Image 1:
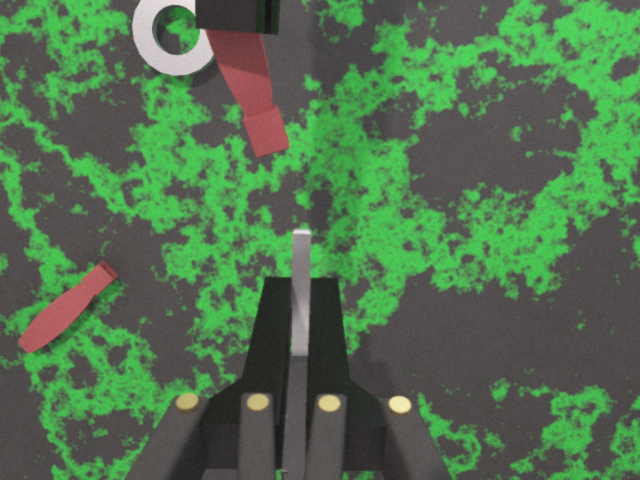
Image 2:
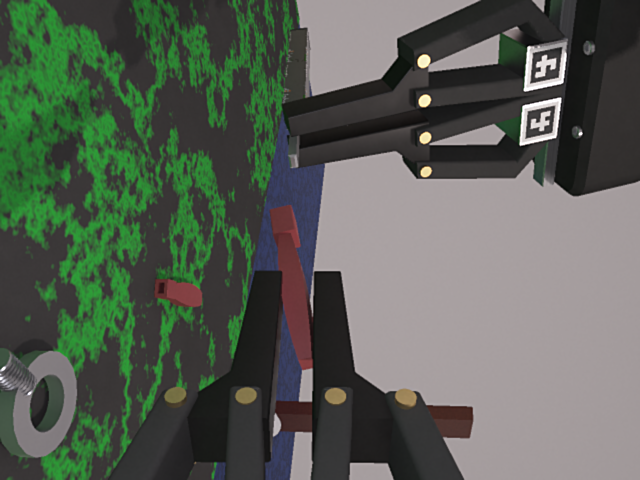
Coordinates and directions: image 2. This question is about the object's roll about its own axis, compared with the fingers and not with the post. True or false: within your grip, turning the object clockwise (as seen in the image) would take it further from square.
False
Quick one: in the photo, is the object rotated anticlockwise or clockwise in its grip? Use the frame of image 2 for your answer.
It's rotated anticlockwise in its grip.
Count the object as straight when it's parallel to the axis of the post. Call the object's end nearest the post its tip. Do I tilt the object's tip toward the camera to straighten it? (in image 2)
No.
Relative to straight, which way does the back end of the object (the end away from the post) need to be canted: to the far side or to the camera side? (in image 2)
Camera side
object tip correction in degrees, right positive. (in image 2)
10
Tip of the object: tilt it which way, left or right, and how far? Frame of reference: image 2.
10° to the right
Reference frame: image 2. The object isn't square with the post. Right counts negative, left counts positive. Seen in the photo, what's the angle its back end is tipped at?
-10°
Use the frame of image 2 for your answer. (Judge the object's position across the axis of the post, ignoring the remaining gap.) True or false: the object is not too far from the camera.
False
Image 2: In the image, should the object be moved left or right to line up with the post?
Right
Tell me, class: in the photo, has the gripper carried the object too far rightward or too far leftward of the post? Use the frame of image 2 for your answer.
It has carried it too far leftward.
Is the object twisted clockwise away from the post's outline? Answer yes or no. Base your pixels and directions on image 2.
No
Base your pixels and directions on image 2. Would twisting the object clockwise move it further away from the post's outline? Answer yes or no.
No
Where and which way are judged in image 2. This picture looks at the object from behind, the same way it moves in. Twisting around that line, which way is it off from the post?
Counterclockwise.
